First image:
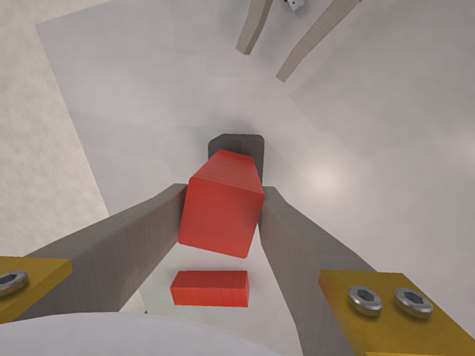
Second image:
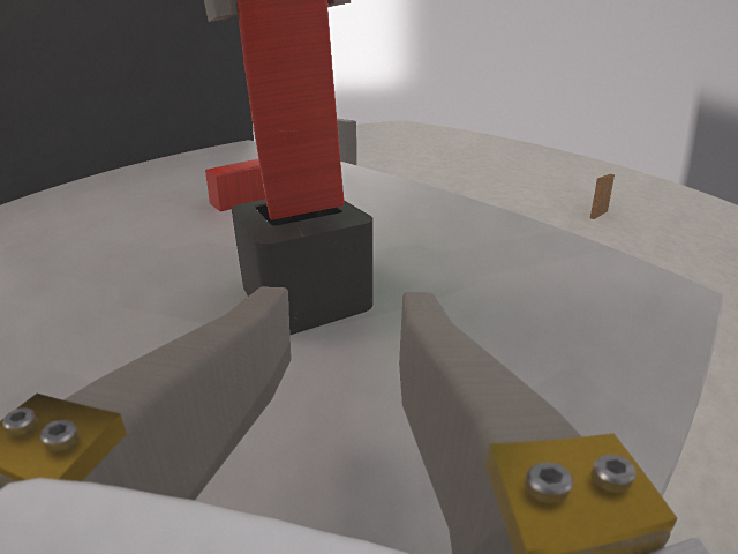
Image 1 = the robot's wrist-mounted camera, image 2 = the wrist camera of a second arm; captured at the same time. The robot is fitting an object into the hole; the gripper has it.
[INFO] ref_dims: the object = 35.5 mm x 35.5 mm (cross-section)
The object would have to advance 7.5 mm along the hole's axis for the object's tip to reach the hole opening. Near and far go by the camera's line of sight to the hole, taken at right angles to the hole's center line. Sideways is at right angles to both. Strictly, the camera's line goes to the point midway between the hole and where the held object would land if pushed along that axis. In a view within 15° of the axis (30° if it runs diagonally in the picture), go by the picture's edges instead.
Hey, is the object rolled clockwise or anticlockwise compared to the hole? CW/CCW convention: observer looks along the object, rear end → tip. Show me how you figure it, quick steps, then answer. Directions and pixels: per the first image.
Across its tip, its midline runs from (215, 165) to (248, 173)
Matched to the hole, that would run from (214, 169) to (249, 170)
So it's rolled about 12° clockwise
=> clockwise

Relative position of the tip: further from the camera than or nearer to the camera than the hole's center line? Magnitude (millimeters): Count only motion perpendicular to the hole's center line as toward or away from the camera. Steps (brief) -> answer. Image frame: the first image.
The first image: tip at (231, 169), hole at (233, 175)
The second image: tip at (302, 198), hole at (296, 208)
Let g be the gap along the axis, d the offset away from the first image's camera, and s the offset to the right in the first image
s ≈ -4.1 mm
In the first image it looks -4.4 mm out along the axis: 0.34 g + 0.94 d + 0.03 s = -4.4
In the second image it looks 4.7 mm out along the axis: 0.95 g + 0.31 d + 0.04 s = 4.7
Solving: g = 7.5 mm, d = -7.3 mm
=> 7.3 mm nearer

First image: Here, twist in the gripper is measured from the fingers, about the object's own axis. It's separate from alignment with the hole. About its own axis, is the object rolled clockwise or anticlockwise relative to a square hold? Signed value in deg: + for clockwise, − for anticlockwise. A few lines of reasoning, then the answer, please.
Across its tip, its midline runs from (215, 165) to (248, 173)
Square in the fingers, that would run from (214, 169) to (249, 170)
So it's rolled about 12° clockwise
=> 12

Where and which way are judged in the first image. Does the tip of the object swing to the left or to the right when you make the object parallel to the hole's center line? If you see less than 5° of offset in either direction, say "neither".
neither

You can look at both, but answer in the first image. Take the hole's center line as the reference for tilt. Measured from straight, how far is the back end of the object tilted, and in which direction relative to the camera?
6°, toward the camera
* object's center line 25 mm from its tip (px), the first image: (230, 175)
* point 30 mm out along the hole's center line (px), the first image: (228, 185)
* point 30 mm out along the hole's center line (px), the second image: (292, 151)
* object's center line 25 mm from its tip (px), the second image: (295, 150)
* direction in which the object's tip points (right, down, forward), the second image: [0.05, 0.82, 0.57]
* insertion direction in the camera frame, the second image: [0.00, 0.88, 0.48]
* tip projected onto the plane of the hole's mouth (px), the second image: (303, 212)
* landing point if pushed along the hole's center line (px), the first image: (233, 167)

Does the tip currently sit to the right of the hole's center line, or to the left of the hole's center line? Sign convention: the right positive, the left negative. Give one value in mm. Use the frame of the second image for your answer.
3.3

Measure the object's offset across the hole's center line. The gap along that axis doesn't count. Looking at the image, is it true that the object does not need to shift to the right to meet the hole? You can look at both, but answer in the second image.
Yes

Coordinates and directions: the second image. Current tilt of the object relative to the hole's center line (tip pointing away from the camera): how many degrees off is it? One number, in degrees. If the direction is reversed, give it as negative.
6

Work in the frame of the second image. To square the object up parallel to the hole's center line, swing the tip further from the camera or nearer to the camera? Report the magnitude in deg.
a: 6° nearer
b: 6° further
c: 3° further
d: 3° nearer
a
